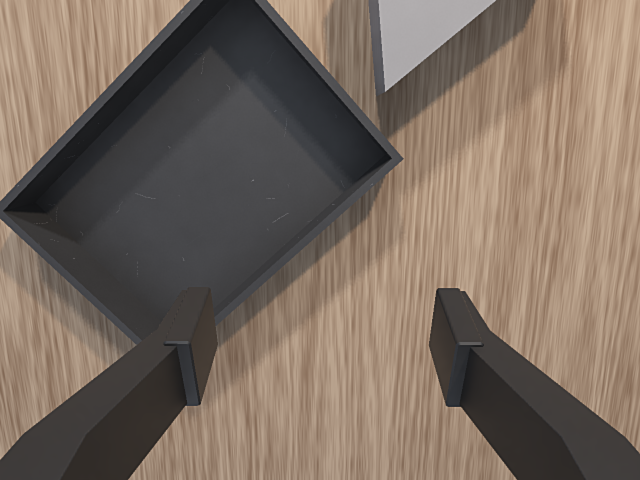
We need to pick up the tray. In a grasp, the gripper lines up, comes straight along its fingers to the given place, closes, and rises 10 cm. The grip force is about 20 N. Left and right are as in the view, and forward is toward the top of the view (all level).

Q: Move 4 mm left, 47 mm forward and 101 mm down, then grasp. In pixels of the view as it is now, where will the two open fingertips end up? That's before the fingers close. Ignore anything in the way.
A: [247, 148] and [385, 148]

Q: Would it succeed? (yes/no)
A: no

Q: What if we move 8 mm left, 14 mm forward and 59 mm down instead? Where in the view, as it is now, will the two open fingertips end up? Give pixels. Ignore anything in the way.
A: [225, 232] and [385, 232]

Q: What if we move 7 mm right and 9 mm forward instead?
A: [237, 288] and [457, 289]
